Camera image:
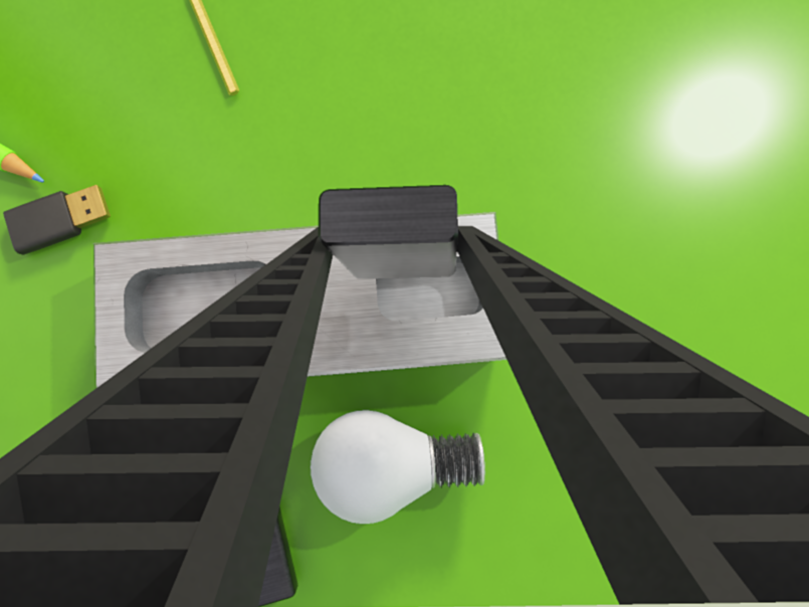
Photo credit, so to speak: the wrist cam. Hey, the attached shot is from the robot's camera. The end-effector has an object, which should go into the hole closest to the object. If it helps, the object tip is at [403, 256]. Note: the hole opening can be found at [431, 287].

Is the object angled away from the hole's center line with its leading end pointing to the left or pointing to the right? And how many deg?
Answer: Right, 7 degrees
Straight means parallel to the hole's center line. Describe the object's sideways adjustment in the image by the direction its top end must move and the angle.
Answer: Right, 7°
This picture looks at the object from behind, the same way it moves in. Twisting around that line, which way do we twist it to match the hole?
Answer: Counterclockwise.
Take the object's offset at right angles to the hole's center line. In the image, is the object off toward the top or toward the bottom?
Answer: Top
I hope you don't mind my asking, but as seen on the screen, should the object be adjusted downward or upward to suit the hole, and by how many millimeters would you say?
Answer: Downward, 4.6 mm
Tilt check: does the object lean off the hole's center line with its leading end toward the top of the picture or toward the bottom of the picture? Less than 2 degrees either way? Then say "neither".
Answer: neither
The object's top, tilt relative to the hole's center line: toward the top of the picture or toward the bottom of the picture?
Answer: Up
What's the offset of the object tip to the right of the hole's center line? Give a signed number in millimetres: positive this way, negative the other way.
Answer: -10.5
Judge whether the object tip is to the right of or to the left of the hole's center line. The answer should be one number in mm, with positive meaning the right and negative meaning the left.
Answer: -10.5
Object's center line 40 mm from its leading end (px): [389, 222]
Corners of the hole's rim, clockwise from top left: [374, 262], [483, 254], [489, 313], [379, 322]
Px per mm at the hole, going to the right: 3.1
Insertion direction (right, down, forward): [-0.01, 0.16, 0.99]
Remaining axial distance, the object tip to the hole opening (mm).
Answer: Unclear when looking along the axis: about 31 to 53 mm. A side view would help.
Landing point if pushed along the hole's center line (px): [398, 273]
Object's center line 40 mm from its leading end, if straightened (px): [412, 226]
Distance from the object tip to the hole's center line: 11.5 mm
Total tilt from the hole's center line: 7 degrees
